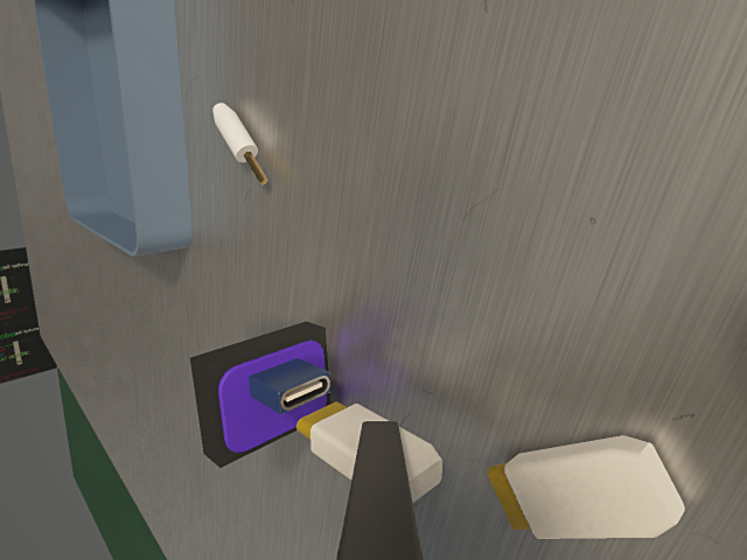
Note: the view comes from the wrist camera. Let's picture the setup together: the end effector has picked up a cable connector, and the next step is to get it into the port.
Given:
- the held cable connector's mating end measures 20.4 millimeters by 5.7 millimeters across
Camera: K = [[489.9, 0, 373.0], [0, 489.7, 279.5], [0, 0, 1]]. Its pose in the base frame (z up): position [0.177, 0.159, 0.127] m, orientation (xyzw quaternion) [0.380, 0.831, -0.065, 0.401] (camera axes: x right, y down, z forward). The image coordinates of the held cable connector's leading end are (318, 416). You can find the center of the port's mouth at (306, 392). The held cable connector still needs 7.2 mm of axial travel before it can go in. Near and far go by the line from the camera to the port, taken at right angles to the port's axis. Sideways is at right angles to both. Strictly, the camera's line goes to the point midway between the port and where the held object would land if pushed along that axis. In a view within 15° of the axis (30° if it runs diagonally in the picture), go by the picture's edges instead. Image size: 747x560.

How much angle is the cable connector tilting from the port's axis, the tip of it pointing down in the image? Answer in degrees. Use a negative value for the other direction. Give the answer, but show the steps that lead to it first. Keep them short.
Tip at (318, 416)
50 mm back along its center line: (421, 481)
If it were straight, that would be at (422, 472)
The difference has a component of 8.2 px down in the image
At about 3.5 px/mm, that's 8.2 / 3.5 = 2.3 mm
Its rear end leans asin(2.3 / 50) = 3° that way, so its tip points up in the image
So: -3

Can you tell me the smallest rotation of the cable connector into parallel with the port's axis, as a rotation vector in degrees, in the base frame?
[0, 0, 4]

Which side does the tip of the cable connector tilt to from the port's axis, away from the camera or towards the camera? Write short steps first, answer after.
If it were straight, the cable connector would be seen about 45° from end-on
It's seen about 47° from end-on
Its rear end leans 47 - 45 = 2° away from the camera, so its tip points towards the camera
So: Towards

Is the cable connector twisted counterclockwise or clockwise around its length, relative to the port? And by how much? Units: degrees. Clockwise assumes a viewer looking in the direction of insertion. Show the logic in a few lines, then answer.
Across its tip, its midline runs from (296, 427) to (339, 406)
Matched to the port, that would run from (296, 427) to (339, 406)
So it's rolled about 0°
So: 0°

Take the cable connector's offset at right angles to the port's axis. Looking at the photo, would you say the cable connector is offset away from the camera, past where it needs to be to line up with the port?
Yes

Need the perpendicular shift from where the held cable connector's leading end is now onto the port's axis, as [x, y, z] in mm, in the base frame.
[-5.7, -4.4, -0.3]
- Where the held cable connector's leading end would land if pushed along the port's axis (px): (307, 410)
